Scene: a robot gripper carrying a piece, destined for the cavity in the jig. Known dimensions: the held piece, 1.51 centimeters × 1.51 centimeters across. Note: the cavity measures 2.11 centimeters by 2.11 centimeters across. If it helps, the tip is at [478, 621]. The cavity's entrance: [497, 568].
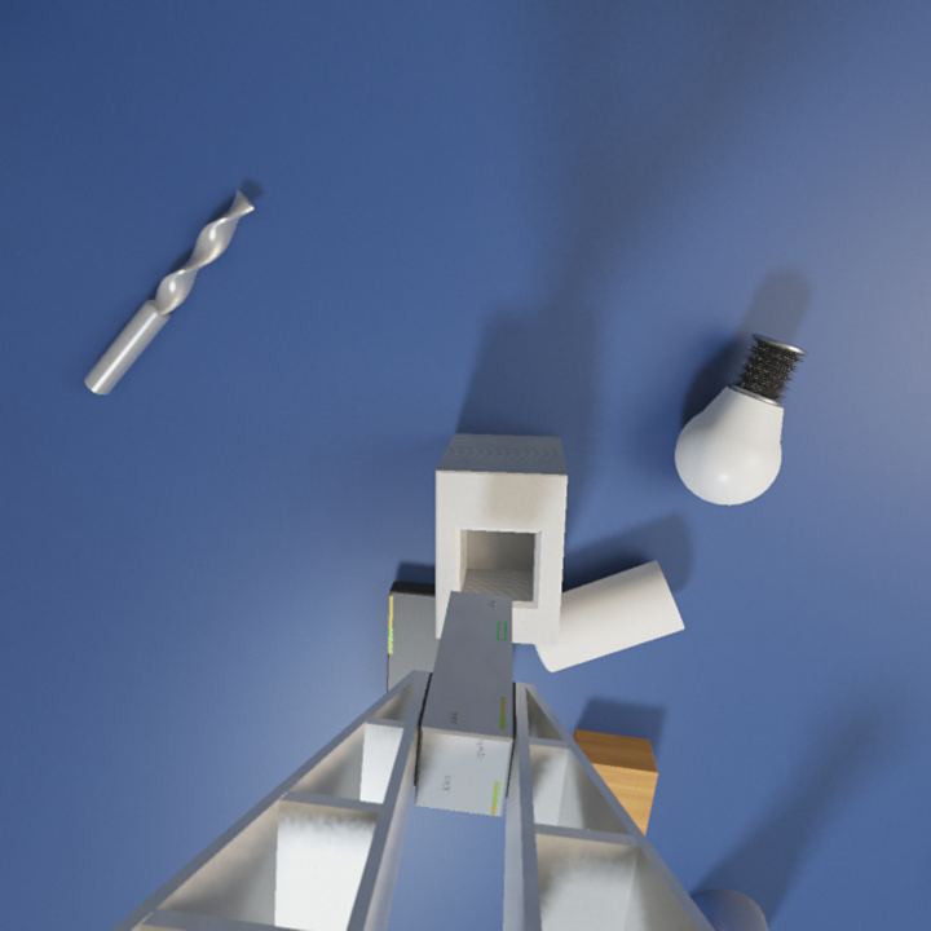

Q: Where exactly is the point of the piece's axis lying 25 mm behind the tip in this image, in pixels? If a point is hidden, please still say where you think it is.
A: [472, 676]

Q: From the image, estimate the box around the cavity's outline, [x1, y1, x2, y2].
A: [459, 531, 536, 604]

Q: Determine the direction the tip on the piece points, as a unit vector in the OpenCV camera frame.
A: [0.07, -0.23, 0.97]

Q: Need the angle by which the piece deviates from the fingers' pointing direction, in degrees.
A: 0.0

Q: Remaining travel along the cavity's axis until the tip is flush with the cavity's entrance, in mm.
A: 25.6 mm

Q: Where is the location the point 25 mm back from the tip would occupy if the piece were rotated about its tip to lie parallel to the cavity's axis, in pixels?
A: [469, 679]

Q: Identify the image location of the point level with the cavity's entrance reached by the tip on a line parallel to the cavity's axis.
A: [485, 577]

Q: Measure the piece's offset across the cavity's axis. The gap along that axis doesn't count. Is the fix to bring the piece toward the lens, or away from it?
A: Toward the lens, 3.2 mm.

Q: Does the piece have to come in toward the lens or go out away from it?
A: in

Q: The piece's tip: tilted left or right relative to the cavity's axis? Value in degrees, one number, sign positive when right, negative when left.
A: -1.3

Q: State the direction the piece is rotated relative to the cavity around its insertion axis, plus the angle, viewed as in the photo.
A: clockwise, 4.6°

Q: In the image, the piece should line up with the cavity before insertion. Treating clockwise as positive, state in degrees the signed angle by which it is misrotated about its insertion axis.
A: +4.6°

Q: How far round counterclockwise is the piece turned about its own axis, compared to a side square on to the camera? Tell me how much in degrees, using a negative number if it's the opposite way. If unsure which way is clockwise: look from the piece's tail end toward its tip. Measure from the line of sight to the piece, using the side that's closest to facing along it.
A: 0.0

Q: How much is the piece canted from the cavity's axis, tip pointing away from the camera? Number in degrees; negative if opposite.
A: +2.0

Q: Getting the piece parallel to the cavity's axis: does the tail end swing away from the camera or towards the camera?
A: away
